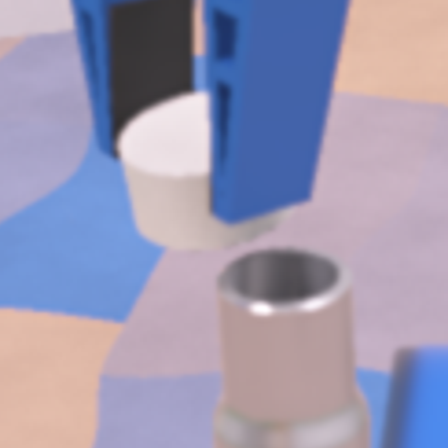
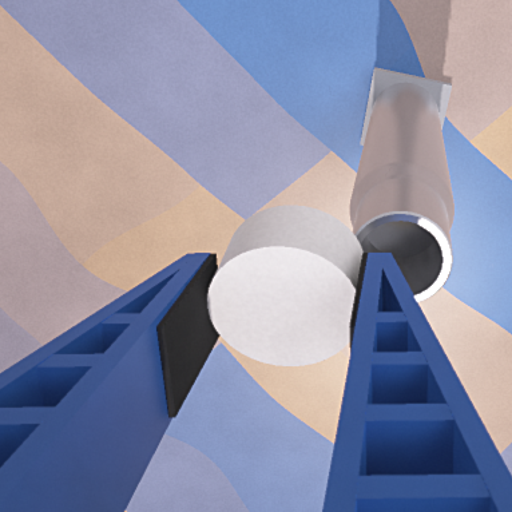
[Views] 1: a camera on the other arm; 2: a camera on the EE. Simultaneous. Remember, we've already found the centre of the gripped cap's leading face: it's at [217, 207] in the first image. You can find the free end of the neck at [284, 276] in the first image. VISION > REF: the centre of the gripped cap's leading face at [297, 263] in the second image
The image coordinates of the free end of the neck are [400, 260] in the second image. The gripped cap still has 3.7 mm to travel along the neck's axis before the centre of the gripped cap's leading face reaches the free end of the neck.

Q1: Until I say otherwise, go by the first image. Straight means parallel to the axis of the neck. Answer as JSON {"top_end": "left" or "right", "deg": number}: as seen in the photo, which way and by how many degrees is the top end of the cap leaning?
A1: {"top_end": "left", "deg": 6.5}

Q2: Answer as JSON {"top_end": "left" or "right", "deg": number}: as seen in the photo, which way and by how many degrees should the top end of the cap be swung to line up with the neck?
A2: {"top_end": "right", "deg": 6.5}

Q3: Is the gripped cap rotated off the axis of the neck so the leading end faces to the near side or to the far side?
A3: Far side

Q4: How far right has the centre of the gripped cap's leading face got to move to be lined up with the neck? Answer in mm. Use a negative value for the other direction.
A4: 9

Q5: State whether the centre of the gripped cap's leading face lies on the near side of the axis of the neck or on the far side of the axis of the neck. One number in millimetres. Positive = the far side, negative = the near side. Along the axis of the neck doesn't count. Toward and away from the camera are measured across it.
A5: 15

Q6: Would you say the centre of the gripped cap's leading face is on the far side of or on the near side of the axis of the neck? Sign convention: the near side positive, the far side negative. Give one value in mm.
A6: -15

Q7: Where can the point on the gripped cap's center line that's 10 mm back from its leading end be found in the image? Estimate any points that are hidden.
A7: [205, 146]

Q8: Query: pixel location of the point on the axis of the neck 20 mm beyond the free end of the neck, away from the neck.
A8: [277, 143]

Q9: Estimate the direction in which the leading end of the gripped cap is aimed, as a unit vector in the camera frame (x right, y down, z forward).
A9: [0.09, 0.87, 0.49]

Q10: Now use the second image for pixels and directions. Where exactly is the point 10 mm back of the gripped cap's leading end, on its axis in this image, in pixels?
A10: [287, 300]

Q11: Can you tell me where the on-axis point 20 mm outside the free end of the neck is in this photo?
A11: [398, 322]

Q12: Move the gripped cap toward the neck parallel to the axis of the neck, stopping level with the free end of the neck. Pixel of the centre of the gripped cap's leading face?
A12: [300, 253]

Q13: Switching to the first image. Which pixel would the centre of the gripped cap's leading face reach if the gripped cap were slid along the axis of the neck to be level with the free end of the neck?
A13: [219, 230]
